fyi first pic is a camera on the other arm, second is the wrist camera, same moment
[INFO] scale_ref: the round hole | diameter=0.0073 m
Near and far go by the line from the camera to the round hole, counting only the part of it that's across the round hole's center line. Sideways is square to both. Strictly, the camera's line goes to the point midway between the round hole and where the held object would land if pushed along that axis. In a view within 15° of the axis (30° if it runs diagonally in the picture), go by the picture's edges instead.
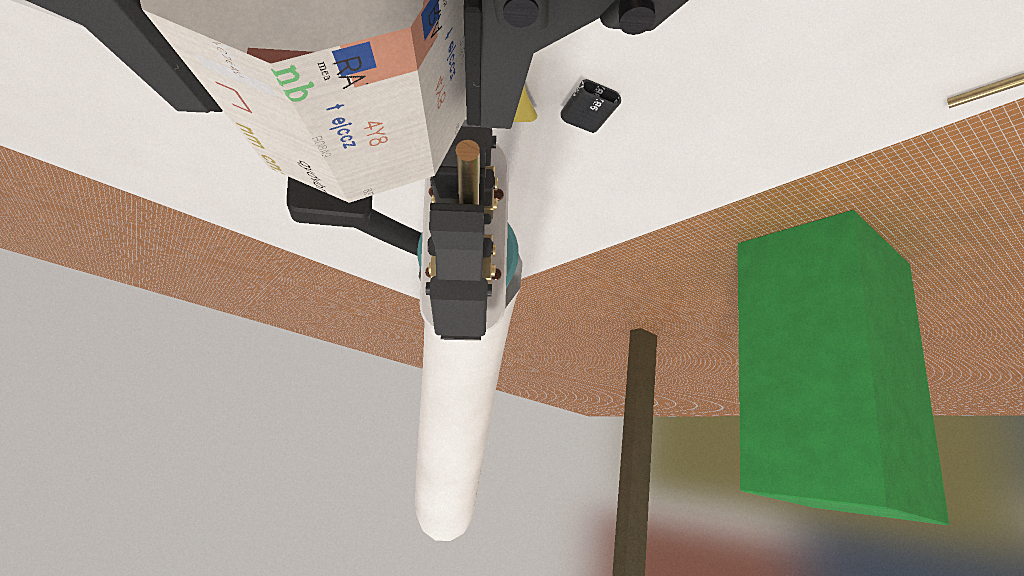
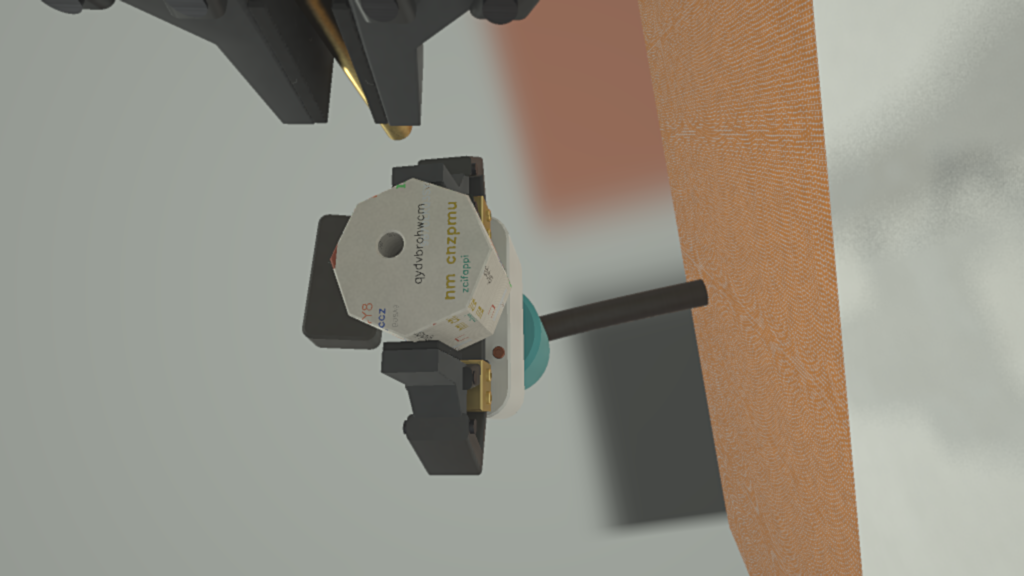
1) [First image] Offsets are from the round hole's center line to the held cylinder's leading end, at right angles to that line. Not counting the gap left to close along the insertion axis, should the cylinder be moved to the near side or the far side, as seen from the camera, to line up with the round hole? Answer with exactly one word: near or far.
near
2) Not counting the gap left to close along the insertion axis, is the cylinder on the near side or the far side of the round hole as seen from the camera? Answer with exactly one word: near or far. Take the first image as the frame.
far
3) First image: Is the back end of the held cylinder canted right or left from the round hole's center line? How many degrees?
0°
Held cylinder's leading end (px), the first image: (467, 150)
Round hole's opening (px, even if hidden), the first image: (373, 127)
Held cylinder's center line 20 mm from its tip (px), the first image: (468, 186)
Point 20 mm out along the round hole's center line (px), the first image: (390, 175)
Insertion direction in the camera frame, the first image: [0.07, -0.27, -0.96]
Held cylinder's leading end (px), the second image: (399, 128)
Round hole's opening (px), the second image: (390, 244)
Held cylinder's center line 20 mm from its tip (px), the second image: (360, 67)
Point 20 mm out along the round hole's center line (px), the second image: (357, 214)
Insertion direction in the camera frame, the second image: [0.14, 0.26, 0.96]
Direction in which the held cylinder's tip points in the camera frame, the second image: [0.14, 0.26, 0.96]
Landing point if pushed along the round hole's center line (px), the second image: (431, 179)
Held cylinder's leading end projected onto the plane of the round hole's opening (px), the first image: (465, 86)
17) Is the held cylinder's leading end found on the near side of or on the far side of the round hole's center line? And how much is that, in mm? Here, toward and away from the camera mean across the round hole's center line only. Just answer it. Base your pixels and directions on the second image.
7.6 mm to the far side
